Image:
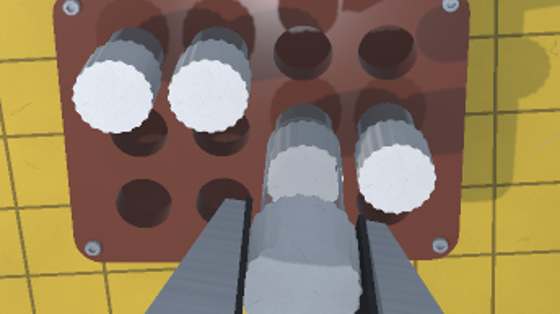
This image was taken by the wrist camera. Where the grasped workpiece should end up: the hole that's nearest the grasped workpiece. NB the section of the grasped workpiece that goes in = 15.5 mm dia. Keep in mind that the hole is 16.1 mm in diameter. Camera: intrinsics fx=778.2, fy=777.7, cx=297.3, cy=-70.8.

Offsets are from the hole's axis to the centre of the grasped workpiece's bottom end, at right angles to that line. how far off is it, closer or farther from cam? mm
farther, 1.5 mm
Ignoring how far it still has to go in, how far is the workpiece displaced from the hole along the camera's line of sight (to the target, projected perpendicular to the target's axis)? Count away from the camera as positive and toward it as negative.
+1.5 mm
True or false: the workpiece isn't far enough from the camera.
False
